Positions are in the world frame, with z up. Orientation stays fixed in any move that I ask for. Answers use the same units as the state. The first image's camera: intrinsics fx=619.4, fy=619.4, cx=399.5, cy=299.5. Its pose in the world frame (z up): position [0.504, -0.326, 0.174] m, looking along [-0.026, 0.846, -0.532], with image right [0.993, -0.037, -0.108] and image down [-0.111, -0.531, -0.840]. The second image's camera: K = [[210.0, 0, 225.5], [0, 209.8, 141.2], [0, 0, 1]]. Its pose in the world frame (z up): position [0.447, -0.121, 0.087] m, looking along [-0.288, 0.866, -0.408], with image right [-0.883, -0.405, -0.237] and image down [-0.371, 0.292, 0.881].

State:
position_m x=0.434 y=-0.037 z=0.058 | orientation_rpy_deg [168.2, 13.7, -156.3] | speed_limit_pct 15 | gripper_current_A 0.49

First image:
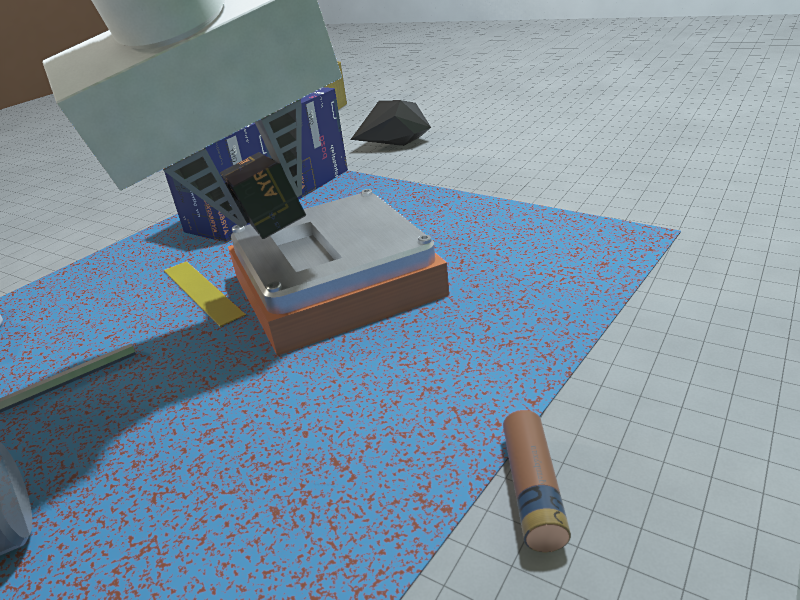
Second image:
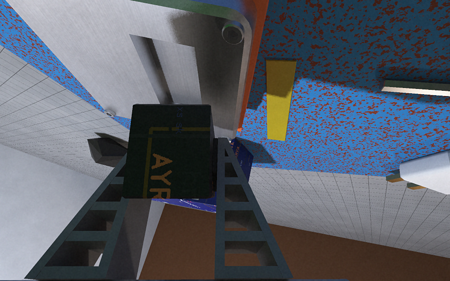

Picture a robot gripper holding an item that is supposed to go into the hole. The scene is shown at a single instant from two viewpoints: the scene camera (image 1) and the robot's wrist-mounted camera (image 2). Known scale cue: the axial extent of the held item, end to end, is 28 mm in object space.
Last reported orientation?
[168.2, 13.7, -156.3]
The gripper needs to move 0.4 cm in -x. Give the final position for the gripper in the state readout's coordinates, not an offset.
x=0.430 y=-0.037 z=0.058
